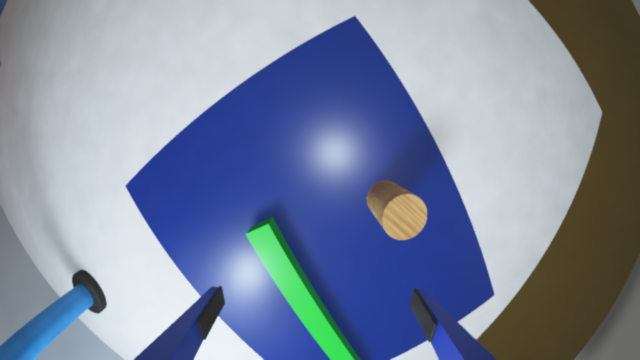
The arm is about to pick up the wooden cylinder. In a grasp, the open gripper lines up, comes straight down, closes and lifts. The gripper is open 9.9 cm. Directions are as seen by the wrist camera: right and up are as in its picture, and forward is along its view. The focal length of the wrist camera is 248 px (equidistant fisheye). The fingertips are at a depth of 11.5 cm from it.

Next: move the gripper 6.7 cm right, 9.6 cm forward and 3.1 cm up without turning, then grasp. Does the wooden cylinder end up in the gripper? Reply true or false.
true
